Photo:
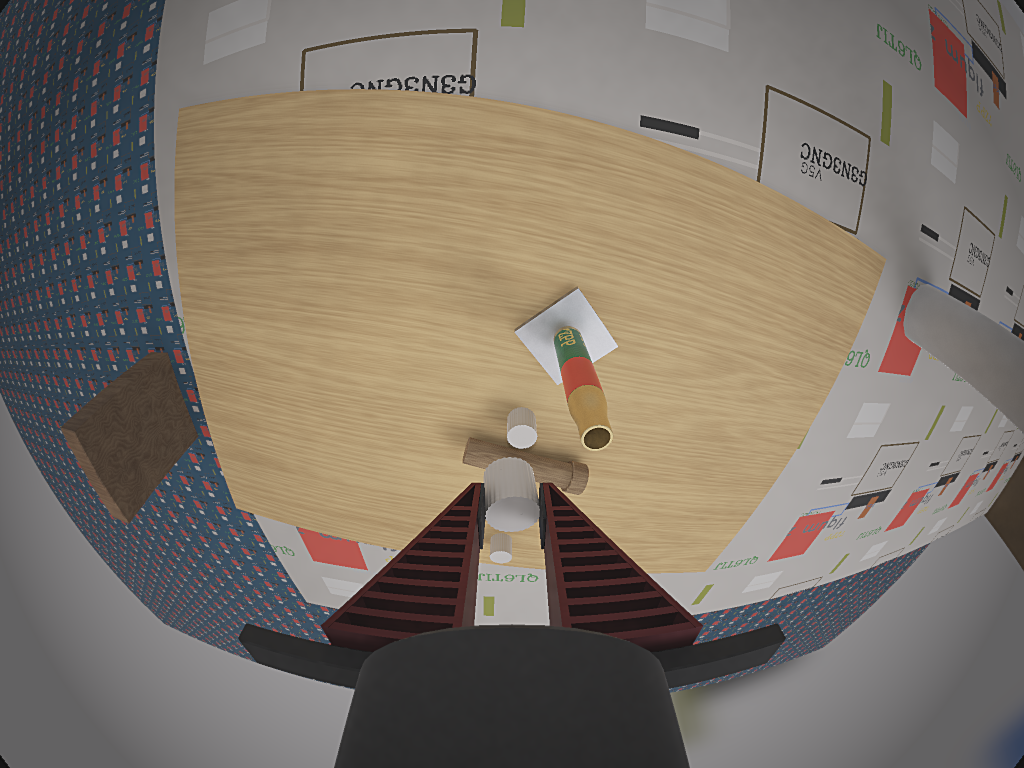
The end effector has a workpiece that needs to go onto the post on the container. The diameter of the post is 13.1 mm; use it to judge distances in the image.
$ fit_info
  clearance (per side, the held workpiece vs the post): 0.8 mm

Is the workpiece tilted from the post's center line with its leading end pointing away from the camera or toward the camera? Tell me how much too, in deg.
toward, 1°
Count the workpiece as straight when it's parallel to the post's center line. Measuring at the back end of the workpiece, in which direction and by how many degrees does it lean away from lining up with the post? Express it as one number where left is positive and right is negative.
-5°
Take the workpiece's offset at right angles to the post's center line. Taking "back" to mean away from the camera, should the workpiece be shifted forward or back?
forward
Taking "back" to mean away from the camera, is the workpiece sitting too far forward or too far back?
too far back
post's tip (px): (597, 438)
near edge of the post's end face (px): (596, 425)
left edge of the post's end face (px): (580, 440)
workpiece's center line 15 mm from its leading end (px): (511, 504)
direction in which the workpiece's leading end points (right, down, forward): [-0.09, -0.51, 0.86]
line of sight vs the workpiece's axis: 44°
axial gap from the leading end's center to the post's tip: 9 mm
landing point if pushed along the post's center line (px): (508, 460)
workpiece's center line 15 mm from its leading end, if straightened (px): (508, 504)
